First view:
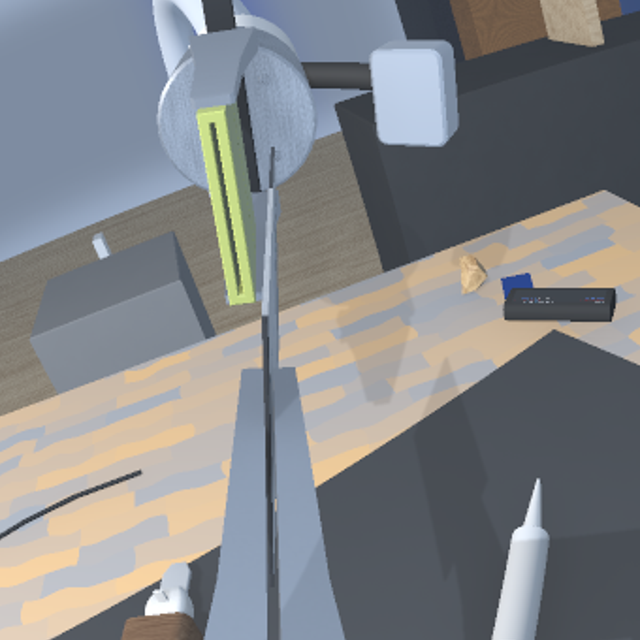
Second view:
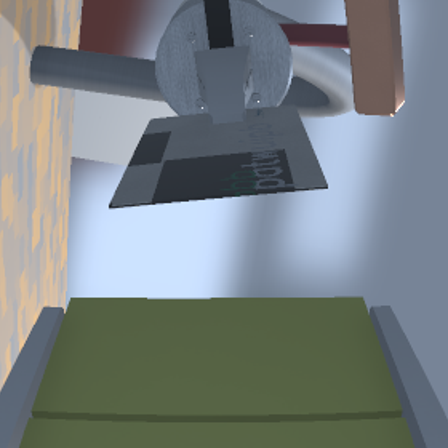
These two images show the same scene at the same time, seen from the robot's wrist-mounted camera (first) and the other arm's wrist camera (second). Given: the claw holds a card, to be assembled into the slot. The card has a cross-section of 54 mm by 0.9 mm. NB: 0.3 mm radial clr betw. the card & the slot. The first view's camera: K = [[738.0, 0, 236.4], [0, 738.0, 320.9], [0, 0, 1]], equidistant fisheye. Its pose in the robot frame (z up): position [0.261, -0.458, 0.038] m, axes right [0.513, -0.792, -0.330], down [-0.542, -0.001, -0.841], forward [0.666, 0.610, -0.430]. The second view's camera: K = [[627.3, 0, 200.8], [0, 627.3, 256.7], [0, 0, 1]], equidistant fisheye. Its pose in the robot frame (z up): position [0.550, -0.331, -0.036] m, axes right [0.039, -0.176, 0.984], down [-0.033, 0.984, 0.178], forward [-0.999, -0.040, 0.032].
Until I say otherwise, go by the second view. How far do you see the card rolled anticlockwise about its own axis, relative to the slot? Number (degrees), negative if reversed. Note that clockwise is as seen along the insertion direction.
-6

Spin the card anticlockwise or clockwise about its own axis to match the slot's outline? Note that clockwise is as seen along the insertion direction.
anticlockwise

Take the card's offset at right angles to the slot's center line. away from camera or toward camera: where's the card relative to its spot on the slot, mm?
toward camera, 13.3 mm

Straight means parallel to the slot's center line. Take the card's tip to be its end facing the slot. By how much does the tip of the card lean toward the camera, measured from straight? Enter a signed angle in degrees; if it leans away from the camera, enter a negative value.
2°

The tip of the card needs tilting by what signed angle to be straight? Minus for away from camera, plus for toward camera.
-2°

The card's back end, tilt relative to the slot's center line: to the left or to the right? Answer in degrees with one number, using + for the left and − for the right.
-1

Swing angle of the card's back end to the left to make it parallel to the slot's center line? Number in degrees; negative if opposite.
1

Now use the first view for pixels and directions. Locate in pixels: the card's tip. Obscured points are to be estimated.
(275, 249)

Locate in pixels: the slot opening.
(227, 213)

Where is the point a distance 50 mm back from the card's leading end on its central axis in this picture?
(272, 351)

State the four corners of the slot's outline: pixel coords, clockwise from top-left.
(210, 127), (215, 126), (243, 292), (238, 293)

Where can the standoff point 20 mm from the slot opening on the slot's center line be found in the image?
(225, 240)

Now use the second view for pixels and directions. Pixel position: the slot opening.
(216, 313)

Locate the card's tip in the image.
(217, 197)

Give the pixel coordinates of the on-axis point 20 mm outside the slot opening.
(216, 266)

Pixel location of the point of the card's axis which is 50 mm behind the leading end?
(220, 139)

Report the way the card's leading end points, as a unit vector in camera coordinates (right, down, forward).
[-0.05, 0.45, -0.89]

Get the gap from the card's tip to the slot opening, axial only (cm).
3.03 cm

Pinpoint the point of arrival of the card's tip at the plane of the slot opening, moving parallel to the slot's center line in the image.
(217, 257)

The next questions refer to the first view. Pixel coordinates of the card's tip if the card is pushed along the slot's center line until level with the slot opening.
(272, 206)

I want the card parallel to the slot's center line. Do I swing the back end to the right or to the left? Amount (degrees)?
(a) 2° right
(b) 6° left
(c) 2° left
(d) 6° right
a

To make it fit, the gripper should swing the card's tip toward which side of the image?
Left
